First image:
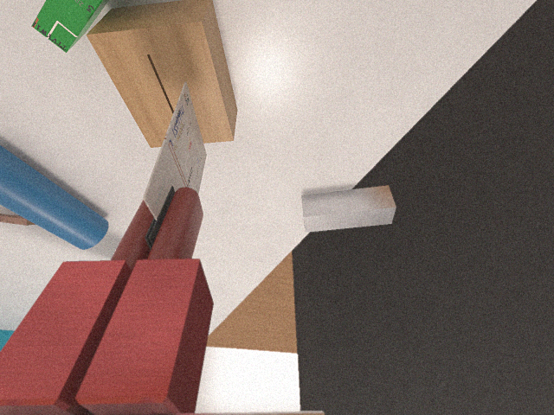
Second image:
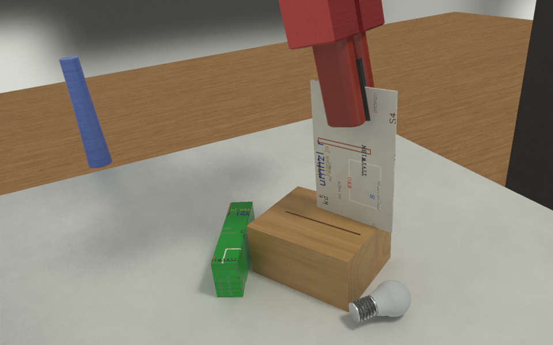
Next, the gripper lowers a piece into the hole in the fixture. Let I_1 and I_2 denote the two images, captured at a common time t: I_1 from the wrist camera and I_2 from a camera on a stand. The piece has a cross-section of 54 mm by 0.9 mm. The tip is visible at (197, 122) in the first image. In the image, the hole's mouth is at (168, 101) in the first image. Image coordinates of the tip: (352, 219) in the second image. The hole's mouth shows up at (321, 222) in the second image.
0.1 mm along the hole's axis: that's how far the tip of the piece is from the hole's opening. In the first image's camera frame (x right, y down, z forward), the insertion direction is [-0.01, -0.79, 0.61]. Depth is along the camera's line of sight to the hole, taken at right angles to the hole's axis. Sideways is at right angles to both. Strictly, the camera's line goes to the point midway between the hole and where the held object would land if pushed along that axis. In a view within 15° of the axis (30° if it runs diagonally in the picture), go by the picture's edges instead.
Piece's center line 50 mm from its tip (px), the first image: (182, 178)
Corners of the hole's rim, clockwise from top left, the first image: (147, 56), (150, 56), (185, 137), (183, 137)
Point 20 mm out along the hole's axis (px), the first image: (160, 121)
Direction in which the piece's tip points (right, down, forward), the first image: [-0.01, -0.79, 0.61]
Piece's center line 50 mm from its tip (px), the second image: (351, 146)
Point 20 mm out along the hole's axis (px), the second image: (319, 194)
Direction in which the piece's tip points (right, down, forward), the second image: [0.09, 0.88, 0.46]
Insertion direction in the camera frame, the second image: [0.09, 0.88, 0.46]
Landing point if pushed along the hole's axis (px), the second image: (352, 219)
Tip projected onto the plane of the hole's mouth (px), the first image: (197, 122)

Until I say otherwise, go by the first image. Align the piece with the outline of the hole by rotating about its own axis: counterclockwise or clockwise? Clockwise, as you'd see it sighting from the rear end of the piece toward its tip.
Counterclockwise

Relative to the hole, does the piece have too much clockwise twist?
Yes.

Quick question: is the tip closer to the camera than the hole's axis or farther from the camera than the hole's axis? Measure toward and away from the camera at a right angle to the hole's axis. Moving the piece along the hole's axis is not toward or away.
Farther

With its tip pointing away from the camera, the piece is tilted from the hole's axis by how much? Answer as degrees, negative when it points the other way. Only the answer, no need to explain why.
0.0

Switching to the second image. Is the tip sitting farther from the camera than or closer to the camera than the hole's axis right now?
Farther

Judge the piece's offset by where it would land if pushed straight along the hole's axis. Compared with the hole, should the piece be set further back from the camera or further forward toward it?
Further forward
